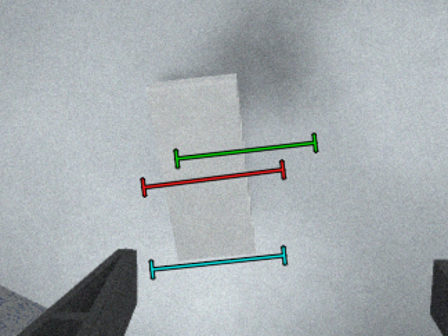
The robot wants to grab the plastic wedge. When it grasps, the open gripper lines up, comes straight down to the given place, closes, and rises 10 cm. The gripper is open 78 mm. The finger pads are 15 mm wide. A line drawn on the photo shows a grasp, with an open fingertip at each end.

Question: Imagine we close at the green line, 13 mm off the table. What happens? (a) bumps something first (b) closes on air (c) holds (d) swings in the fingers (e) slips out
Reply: a
